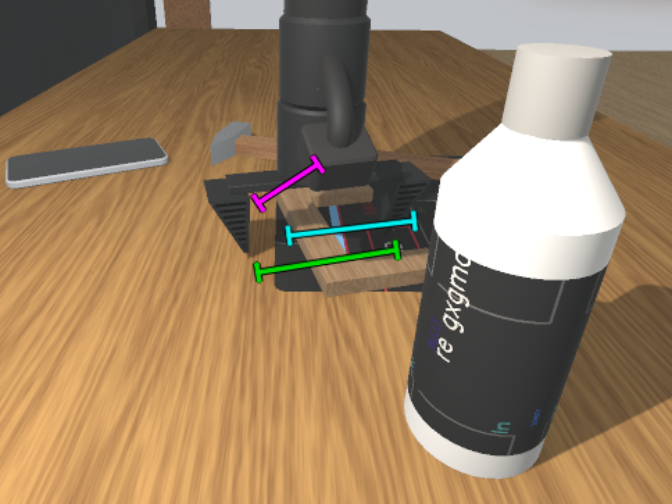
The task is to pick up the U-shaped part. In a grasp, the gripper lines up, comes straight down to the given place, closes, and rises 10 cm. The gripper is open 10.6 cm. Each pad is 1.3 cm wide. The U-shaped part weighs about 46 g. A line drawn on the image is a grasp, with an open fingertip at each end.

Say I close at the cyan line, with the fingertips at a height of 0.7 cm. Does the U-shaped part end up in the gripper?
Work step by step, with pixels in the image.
Open fingertips: [288, 235] and [414, 220]
Way in: clear.
The fingers overlap it by 0.5 cm from their tips.
Width at the pads: 2.4 cm
Once gripped, the pads press on it head-on.
Weight: about 46 g
Center of mass: [334, 229], 2.0 cm horizontally from the middle of where it's gripped
The pads can hold that.
Answer: Yes
